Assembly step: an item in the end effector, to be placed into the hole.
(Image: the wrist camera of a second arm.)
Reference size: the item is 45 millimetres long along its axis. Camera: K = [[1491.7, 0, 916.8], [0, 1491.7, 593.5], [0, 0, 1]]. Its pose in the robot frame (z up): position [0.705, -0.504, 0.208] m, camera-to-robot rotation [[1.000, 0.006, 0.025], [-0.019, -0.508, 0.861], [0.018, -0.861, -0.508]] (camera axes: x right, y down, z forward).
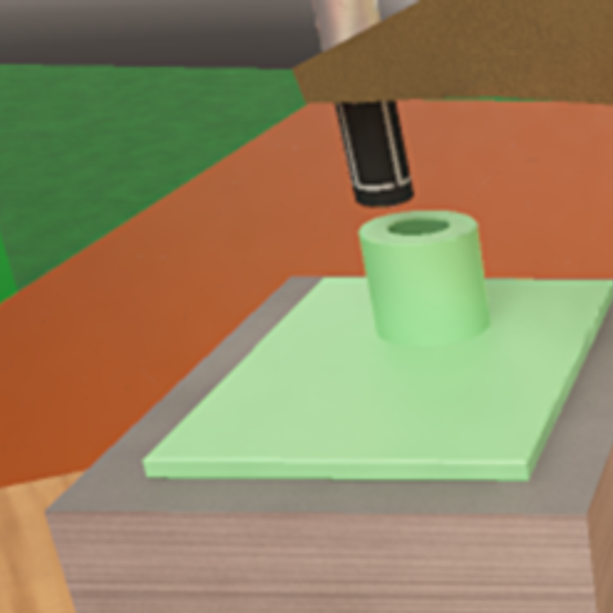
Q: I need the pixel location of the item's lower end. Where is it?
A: (385, 199)
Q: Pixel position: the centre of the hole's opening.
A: (418, 226)
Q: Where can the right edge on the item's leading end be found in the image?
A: (413, 196)
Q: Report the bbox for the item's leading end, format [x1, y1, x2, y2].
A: [357, 190, 413, 208]
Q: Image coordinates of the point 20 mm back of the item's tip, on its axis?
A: (362, 89)
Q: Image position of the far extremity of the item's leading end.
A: (384, 190)
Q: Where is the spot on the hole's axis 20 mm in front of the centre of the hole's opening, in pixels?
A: (401, 119)
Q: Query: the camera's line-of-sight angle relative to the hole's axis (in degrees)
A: 74 degrees
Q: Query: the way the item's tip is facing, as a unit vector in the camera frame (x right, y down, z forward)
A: [0.00, 0.83, 0.56]
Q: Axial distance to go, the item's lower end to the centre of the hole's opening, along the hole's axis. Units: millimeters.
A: 7.3 mm
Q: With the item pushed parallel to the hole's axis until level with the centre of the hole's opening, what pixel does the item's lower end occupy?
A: (391, 238)
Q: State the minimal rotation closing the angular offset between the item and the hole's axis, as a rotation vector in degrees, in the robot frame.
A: [-3, 1, 0]
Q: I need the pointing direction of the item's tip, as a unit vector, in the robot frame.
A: [0.02, 0.06, -1.00]
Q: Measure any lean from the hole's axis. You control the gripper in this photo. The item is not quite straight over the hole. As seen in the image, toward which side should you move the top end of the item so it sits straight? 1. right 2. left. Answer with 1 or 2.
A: 1
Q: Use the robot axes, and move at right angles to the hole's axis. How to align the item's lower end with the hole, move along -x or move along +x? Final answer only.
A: +x
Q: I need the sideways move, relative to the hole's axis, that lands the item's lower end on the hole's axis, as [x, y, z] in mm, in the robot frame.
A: [2.9, 7.7, 0.0]
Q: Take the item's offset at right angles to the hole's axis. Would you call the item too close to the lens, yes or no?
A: Yes
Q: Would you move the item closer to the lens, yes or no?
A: No
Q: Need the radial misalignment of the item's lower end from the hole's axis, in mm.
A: 8.2 mm
